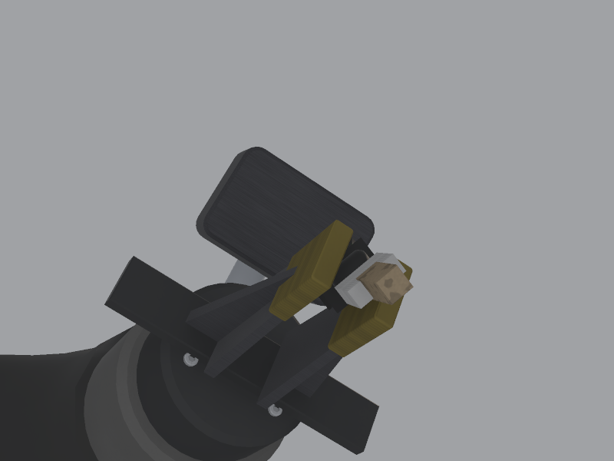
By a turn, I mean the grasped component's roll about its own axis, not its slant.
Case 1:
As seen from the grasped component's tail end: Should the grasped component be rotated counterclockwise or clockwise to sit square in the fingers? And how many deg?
20° clockwise
